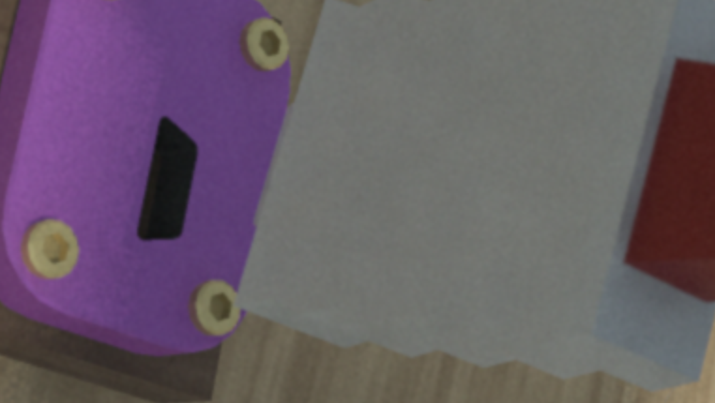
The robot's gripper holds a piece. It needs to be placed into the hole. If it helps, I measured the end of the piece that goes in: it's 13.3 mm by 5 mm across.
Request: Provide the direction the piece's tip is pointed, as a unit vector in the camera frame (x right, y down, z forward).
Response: [-0.64, -0.02, 0.77]
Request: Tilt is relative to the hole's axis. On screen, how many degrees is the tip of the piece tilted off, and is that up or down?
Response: 8°, up
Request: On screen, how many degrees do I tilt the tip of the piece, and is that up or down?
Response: 8°, down
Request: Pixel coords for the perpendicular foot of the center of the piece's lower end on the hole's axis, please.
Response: (272, 160)
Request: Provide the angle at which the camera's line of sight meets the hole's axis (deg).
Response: 37 degrees
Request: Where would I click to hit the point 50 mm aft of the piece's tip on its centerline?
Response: (666, 180)
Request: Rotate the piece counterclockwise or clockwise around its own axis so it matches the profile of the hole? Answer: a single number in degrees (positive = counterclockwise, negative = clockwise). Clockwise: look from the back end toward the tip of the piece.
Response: 1
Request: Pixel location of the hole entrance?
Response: (169, 183)
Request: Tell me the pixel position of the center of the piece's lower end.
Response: (288, 172)
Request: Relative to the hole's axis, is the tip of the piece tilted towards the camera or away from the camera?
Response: away
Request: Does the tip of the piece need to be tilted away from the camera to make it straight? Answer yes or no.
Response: no
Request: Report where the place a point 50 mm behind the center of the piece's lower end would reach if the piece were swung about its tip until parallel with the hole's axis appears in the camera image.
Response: (685, 87)
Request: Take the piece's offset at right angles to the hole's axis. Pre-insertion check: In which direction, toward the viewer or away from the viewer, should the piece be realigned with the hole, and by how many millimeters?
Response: Toward the viewer, 2 mm
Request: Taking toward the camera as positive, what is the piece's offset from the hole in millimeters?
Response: -2 mm
